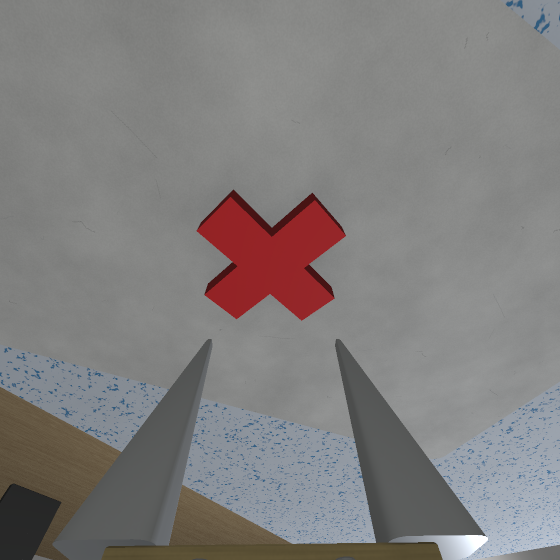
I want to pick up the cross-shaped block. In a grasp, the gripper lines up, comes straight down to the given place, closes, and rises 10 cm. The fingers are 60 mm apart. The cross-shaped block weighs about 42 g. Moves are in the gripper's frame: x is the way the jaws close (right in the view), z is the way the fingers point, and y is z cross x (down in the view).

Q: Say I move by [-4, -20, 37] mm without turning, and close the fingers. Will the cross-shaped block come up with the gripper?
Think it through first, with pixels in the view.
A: Open fingertips: [213, 267] and [322, 268]
Their height above the table: 15 mm
Way in: clear.
Between the pads: nothing. They close 3 mm short of it.
Answer: No

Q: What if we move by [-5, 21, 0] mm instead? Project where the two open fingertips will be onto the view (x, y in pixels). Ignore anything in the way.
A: [207, 371] and [321, 371]

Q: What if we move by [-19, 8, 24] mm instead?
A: [186, 322] and [292, 322]

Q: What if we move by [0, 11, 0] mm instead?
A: [214, 357] and [332, 357]

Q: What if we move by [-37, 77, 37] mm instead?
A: [182, 381] and [264, 381]

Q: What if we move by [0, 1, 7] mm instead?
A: [214, 334] and [332, 334]

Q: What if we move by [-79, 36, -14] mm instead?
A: [59, 412] and [178, 412]

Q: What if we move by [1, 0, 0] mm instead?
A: [215, 342] and [338, 342]
